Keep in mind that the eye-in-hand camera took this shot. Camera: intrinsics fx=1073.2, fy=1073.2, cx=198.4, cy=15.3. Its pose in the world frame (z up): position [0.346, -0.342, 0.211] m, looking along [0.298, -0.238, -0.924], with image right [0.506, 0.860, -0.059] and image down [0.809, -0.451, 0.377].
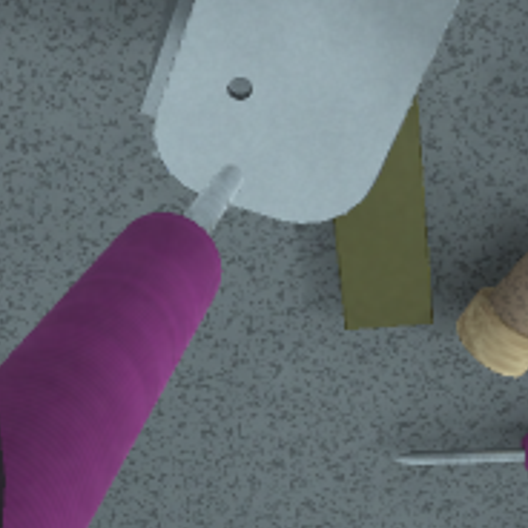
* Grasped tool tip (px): (237,167)
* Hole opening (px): (239,88)
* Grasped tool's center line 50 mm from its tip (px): (128,319)
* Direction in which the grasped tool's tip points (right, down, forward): [0.22, -0.13, 0.97]
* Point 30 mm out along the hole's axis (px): (234,188)
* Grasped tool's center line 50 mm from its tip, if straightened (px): (223,452)
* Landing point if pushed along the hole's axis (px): (242,72)
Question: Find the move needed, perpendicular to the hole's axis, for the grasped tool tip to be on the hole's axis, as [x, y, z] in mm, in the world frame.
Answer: [2.3, -1.7, 0.0]
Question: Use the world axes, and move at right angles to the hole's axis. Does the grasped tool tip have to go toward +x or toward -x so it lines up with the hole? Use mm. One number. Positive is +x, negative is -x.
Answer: 2.3
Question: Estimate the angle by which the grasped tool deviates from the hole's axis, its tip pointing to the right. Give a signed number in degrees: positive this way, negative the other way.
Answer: 10
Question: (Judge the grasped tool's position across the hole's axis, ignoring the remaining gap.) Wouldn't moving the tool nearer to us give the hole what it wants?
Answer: No
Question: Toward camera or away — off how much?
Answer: 2.9 mm toward the camera.
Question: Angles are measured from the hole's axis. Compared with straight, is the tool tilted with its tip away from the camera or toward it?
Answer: It's tilted with its tip away from the camera.
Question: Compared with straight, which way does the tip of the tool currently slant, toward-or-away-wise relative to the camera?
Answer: Away from the camera
